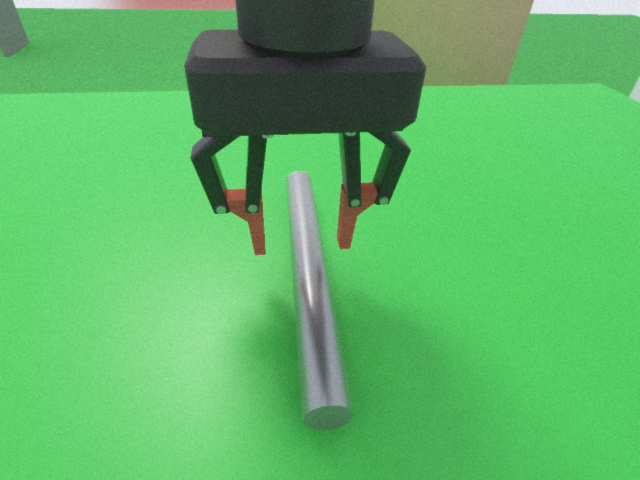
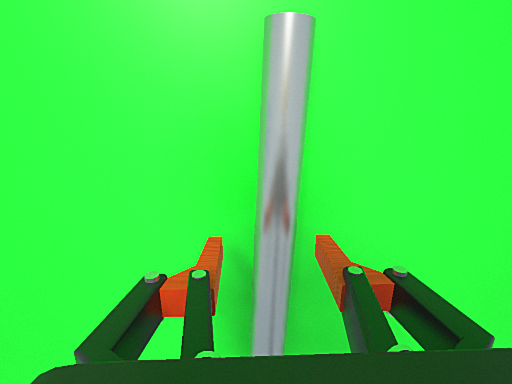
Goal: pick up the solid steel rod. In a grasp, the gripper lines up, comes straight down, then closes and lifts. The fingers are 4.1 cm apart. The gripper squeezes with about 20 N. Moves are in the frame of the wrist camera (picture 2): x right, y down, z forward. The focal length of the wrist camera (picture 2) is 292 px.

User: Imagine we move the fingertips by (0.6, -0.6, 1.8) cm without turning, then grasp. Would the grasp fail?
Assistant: No.

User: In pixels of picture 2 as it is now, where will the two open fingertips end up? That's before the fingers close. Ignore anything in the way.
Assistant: (238, 229) and (319, 227)

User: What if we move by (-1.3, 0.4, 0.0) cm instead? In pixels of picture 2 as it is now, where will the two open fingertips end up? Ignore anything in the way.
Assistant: (193, 256) and (286, 254)
